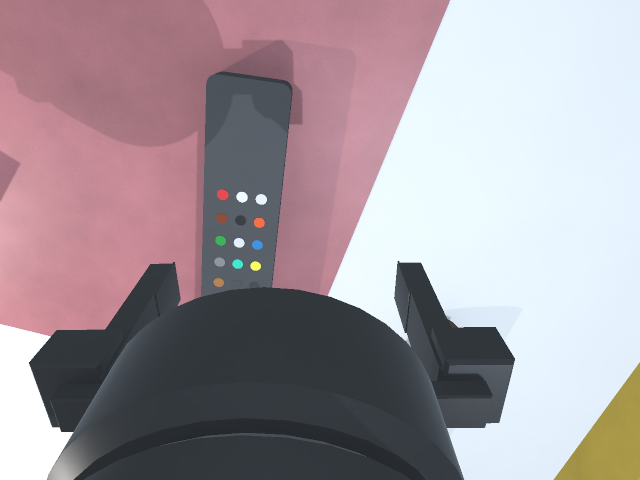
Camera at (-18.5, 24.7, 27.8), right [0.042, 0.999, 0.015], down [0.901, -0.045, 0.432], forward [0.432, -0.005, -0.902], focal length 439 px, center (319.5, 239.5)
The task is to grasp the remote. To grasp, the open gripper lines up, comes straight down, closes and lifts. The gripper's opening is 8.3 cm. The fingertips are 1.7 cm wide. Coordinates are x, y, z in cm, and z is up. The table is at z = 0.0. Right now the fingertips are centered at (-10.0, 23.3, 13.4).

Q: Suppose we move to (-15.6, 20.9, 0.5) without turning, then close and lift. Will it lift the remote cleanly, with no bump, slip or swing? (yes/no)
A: yes

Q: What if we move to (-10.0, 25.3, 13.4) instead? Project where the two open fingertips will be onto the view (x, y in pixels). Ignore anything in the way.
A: (230, 278) and (447, 277)

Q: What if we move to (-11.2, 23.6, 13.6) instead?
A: (178, 253) and (406, 252)

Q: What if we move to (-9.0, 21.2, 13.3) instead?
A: (129, 304) and (340, 303)
